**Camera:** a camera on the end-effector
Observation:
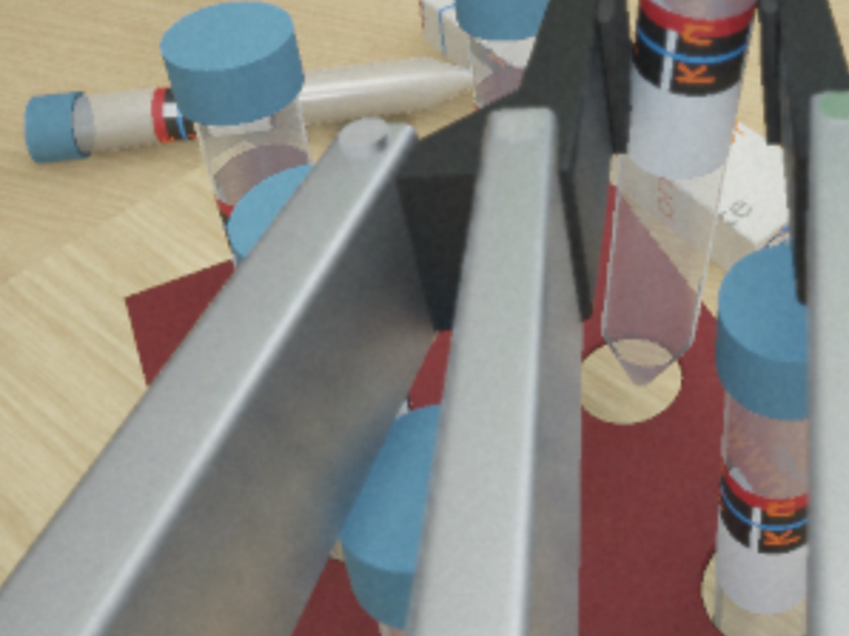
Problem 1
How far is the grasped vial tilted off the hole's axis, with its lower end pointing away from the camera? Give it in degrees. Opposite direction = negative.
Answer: +3

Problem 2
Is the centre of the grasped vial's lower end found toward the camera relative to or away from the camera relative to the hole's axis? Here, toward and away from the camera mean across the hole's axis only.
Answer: Toward

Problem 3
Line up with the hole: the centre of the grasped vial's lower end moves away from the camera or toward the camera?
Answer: Away

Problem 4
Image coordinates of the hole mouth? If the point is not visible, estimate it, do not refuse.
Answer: (628, 374)

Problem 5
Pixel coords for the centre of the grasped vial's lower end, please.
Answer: (641, 376)

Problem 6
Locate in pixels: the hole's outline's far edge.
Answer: (628, 332)

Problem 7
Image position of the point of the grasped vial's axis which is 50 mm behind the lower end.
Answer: (672, 172)

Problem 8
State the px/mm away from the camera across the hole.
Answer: 4.6

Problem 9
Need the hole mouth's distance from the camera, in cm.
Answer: 21.5 cm

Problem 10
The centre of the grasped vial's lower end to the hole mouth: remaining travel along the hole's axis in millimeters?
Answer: 6.7 mm

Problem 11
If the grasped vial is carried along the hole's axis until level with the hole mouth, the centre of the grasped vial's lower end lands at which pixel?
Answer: (641, 401)

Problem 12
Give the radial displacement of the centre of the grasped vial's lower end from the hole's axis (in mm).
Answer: 6.2 mm
